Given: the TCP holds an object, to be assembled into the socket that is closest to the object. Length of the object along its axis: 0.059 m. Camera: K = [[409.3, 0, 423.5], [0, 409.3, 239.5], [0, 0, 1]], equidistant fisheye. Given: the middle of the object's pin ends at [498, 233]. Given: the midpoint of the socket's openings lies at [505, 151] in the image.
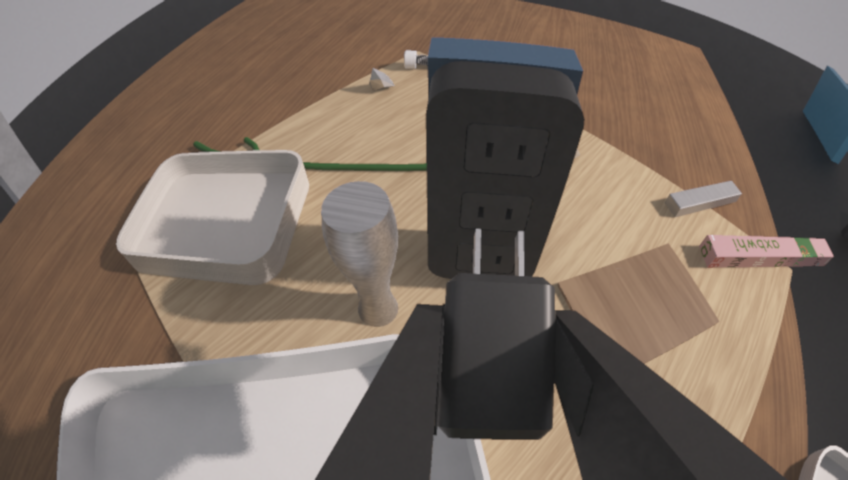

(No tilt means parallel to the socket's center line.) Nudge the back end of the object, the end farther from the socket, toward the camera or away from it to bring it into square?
Toward the camera
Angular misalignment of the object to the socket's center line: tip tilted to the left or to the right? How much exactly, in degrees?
2 degrees right
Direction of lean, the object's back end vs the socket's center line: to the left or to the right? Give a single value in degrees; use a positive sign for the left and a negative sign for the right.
+2
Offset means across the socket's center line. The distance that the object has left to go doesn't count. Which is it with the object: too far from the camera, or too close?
Too close to the camera, 6.9 mm.
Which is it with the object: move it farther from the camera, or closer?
Move it farther from the camera, 6.9 mm.
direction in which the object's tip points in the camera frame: [0.07, -0.93, 0.35]
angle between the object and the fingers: 56 degrees
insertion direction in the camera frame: [0.10, -0.79, 0.60]
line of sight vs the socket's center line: 40 degrees
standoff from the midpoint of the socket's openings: 45.9 mm
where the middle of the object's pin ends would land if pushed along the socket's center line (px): [495, 137]
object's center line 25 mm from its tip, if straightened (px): [498, 306]
